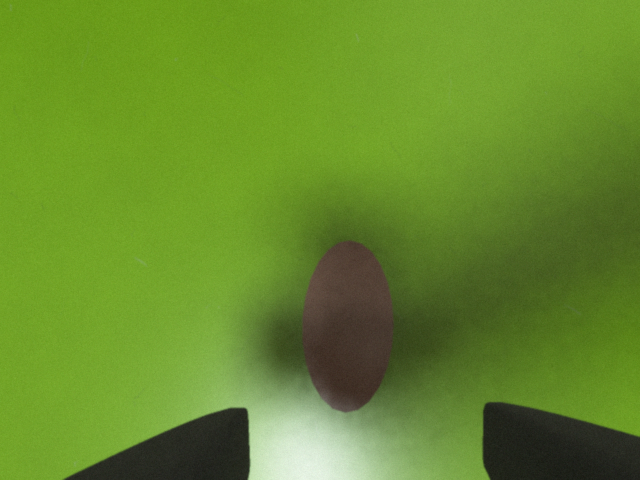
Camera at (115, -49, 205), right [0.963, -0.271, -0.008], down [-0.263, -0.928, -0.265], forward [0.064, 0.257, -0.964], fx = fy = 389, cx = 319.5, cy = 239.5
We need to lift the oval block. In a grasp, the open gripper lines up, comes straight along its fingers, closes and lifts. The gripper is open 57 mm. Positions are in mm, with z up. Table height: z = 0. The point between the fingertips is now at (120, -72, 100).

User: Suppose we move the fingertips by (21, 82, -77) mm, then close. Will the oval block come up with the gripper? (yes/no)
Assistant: no

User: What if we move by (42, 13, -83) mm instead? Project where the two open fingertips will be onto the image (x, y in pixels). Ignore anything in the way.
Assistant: (362, 341) and (485, 339)

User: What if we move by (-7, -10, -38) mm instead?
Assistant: (257, 451) and (429, 448)

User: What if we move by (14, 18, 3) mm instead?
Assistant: (286, 348) and (512, 343)

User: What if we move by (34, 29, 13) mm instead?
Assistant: (351, 281) and (592, 276)
